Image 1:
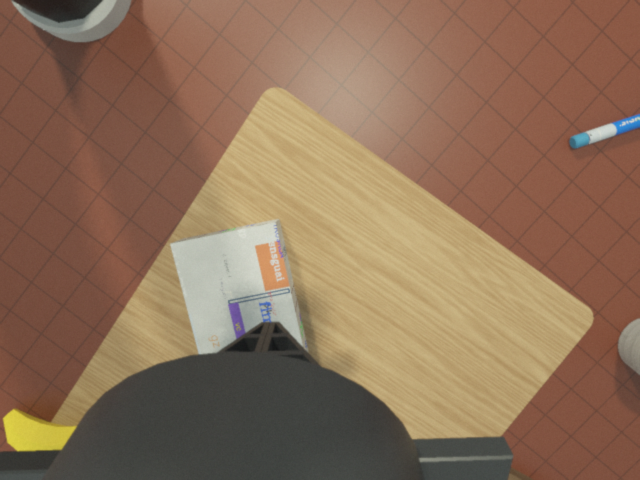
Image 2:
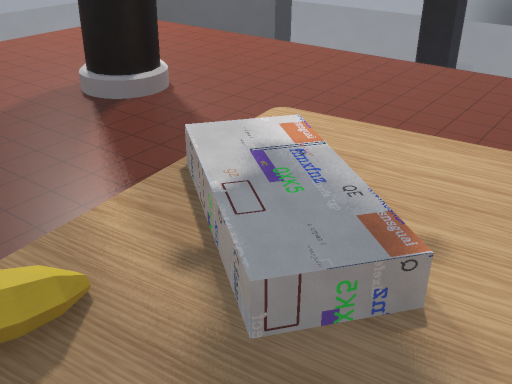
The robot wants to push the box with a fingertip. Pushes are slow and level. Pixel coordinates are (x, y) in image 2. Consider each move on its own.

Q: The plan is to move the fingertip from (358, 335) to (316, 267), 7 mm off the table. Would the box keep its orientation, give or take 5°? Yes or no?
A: Yes

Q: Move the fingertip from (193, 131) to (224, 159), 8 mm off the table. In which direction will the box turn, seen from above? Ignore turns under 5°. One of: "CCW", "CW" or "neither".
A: neither

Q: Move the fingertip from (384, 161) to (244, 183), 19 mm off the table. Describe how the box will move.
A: It slides, and turns counterclockwise by about 20° (seen from above).

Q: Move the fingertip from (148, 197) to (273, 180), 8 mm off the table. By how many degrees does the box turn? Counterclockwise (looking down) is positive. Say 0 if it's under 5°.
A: -27

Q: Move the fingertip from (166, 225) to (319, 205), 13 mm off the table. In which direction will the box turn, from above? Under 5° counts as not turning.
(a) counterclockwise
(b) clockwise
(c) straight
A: a

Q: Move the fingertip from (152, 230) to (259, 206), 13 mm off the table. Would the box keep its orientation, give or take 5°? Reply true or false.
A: true
